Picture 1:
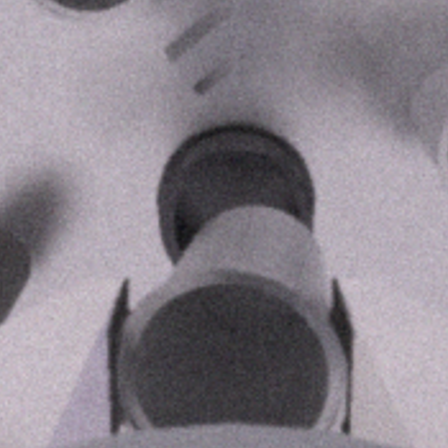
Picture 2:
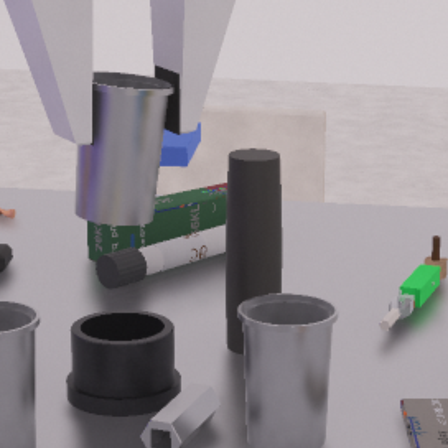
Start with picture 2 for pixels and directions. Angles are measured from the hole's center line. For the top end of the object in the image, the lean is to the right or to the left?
right

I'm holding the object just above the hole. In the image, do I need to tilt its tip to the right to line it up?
Yes

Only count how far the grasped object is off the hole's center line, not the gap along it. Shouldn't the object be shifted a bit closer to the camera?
No

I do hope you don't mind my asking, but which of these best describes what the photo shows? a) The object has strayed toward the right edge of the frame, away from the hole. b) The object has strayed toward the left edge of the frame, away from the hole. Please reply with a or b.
b

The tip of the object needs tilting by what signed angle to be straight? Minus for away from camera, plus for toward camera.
-2.1°

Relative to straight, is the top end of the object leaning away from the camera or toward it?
It leans 2.1 degrees away from the camera.

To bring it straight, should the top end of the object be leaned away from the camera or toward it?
Lean it 2.1 degrees toward the camera.
